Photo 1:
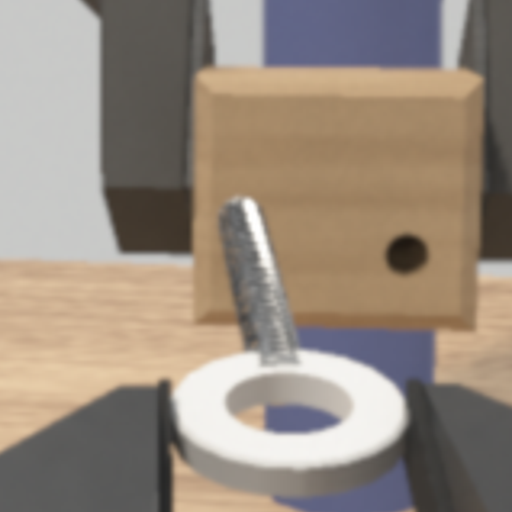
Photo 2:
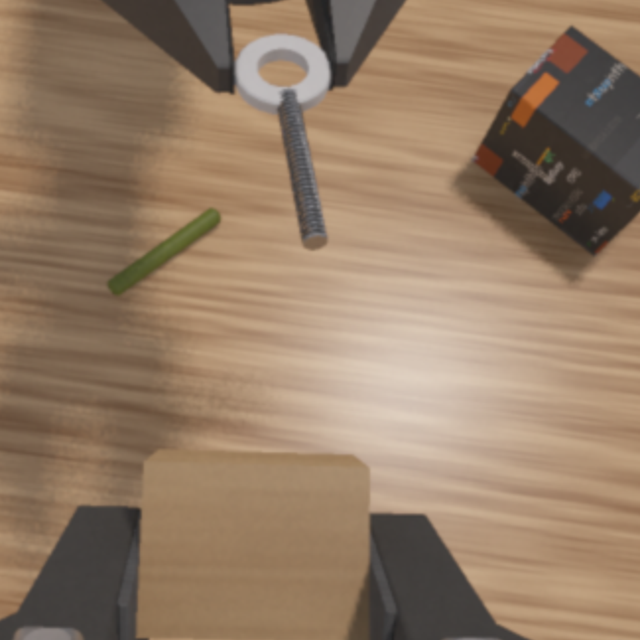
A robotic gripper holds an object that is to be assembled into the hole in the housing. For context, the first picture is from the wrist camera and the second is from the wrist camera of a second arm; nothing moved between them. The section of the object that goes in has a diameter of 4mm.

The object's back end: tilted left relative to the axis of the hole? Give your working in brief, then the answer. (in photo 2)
Tip at (315, 243)
30 mm back along its center line: (285, 90)
If it were straight, that would be at (317, 52)
The difference has a component of 29.0 px left
At about 6.45 px/mm, that's 29.0 / 6.45 = 4.5 mm
Its back end leans asin(4.5 / 30) = 9° that way, so its tip points right
So: yes
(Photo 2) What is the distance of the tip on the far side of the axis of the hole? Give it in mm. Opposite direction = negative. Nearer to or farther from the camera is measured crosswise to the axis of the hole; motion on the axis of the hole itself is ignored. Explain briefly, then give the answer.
Tip at (315, 243), hole at (204, 464)
Gap along the axis ≈ 31.8 mm
Pushed straight in, it lands at (312, 461)
Its miss has a component of 5.5 px closer to the camera
Scale that way ≈ 0.8 px/mm
Offset = 5.5 / 0.8 = 6.9 mm
So: -6.9
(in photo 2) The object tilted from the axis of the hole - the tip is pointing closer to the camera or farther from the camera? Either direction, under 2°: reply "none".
closer
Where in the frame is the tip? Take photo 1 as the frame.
(240, 218)
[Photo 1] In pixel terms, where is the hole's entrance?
(407, 255)
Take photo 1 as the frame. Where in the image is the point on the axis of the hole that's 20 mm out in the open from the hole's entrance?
(417, 287)
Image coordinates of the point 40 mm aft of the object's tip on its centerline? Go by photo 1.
(300, 469)
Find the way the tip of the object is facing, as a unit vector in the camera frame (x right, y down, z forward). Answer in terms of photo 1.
[-0.06, -0.37, 0.93]
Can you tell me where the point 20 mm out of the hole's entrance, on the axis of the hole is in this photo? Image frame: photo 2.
(208, 332)
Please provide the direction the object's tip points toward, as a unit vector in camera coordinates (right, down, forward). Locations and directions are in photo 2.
[0.12, 0.90, -0.42]
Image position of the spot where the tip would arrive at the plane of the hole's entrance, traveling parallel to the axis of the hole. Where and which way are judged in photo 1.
(255, 179)
